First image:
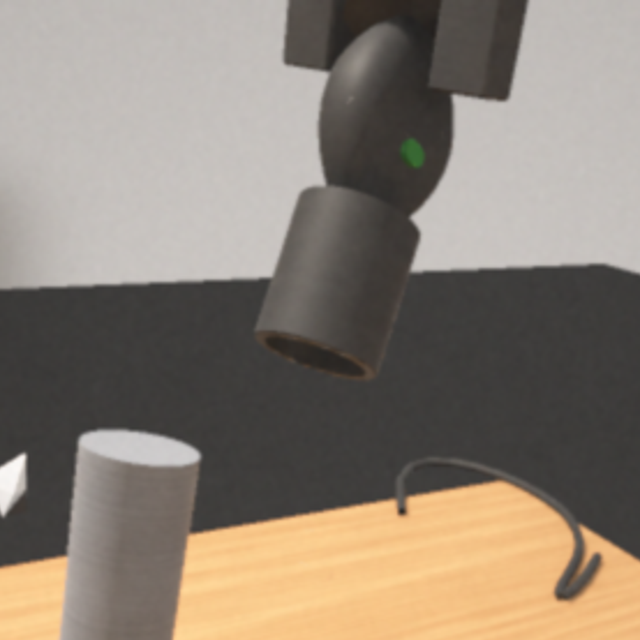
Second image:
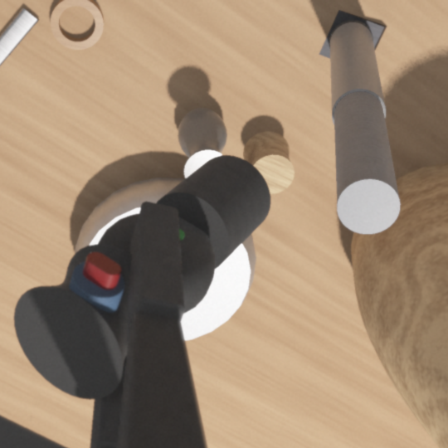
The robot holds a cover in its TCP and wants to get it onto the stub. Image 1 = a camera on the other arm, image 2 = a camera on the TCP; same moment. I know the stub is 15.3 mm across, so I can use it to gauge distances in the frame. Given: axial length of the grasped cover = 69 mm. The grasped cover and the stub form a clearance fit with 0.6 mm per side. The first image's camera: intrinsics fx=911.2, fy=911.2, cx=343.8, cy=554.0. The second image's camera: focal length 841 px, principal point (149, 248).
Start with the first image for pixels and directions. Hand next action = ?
Swing the cover's rear end 9 degrees to the left and 19 degrees nearer to the camera, pivoting on its leading end. Shift the cover 22.0 mm to the left and 25.6 mm nearer to the camera. Then push it straight on.
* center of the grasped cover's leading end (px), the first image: (315, 357)
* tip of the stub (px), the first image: (140, 447)
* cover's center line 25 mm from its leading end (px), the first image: (364, 203)
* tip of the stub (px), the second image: (368, 207)
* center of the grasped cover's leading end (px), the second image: (233, 193)
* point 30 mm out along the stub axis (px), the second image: (374, 267)
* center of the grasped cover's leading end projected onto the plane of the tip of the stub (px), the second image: (237, 173)
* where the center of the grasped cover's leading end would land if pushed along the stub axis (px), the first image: (301, 432)
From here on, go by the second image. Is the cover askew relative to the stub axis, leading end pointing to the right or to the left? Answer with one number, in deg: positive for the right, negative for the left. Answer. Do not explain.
21
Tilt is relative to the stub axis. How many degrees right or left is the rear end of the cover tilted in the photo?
21° left.
